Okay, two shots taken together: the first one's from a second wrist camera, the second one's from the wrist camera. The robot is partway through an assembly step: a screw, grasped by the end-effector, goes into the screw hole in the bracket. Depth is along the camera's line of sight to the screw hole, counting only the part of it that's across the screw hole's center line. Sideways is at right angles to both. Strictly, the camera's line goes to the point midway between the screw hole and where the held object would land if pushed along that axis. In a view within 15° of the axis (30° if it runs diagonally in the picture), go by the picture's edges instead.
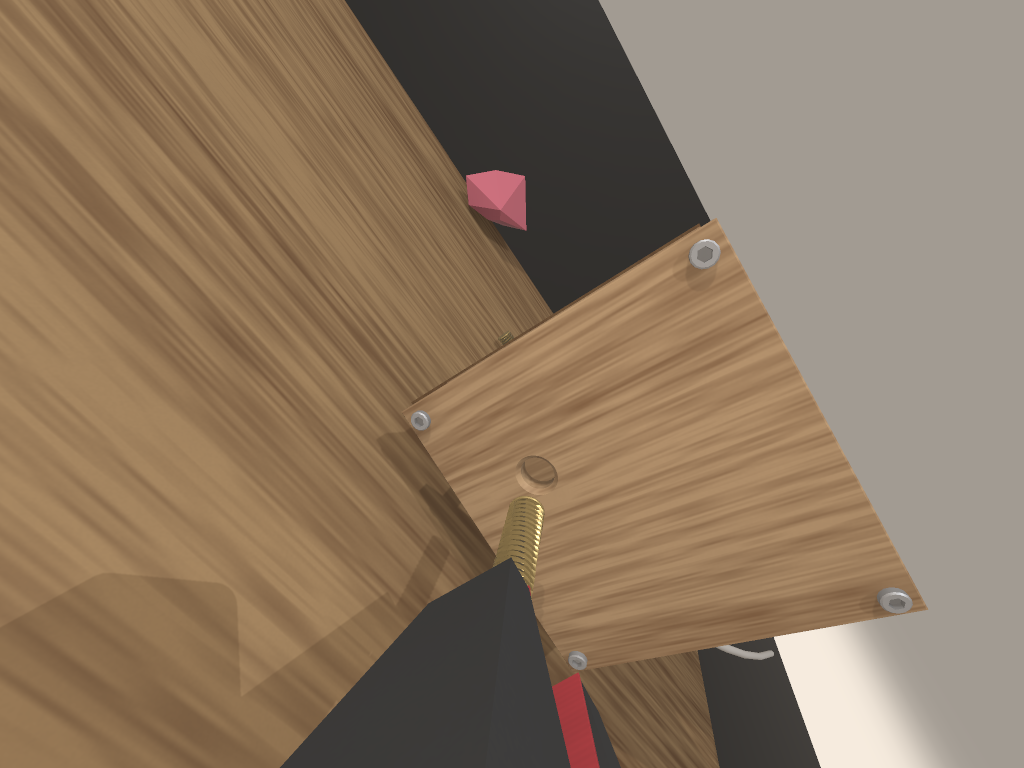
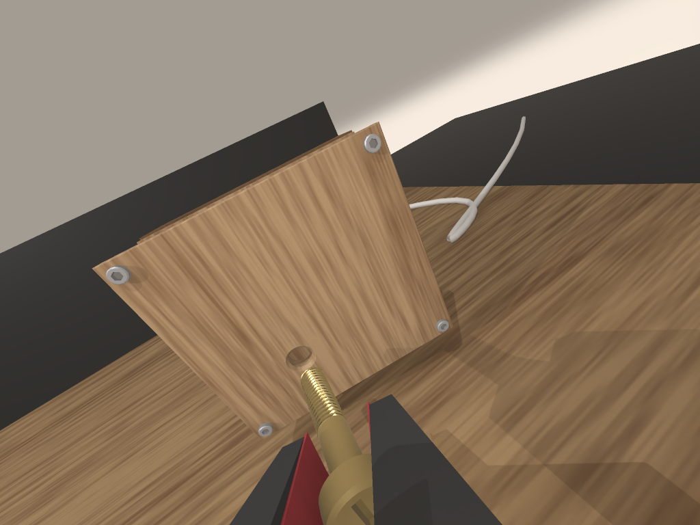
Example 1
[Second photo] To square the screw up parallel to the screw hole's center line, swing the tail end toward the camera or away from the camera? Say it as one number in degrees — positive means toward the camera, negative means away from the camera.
-7

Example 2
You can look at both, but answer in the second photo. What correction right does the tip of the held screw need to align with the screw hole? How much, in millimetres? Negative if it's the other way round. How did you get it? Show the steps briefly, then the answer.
Leading end at [312, 377], screw hole at [301, 358]
Gap along the axis ≈ 13.0 mm
Pushed straight in, it lands at [308, 356]
Its miss has a component of 7.3 px right
Scale that way ≈ 2.33 px/mm
Offset = 7.3 / 2.33 = 3.1 mm
Answer: -3.1

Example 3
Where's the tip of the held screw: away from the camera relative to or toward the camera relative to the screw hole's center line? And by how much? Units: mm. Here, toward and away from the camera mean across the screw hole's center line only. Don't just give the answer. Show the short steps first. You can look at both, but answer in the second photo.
The second photo: leading end at [312, 377], screw hole at [301, 358]
The first photo: leading end at [527, 509], screw hole at [536, 475]
Let g be the gap along the axis, d the offset away from the second photo's camera, and s the offset to the right in the second photo
s ≈ 3.2 mm
In the second photo it looks 7.9 mm out along the axis: 0.62 g + 0.78 d - 0.02 s = 7.9
In the first photo it looks 2.0 mm across the axis (right is positive): -0.82 d + 0.58 s = 2.0
Solving: g = 13.1 mm, d = -0.2 mm
Answer: toward, 0.2 mm

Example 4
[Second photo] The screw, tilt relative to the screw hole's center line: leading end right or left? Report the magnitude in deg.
left, 7 deg
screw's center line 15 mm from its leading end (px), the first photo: [518, 551]
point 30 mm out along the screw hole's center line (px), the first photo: [503, 539]
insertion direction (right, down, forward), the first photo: [0.31, -0.29, 0.90]
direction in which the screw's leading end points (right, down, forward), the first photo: [0.18, -0.38, 0.91]
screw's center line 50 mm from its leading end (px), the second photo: [361, 501]
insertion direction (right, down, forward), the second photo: [-0.26, -0.32, 0.91]
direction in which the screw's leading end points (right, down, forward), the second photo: [-0.36, -0.20, 0.91]
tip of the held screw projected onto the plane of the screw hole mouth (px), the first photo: [538, 484]

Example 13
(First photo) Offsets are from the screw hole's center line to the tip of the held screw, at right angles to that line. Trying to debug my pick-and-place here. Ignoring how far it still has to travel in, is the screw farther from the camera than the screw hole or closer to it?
Farther
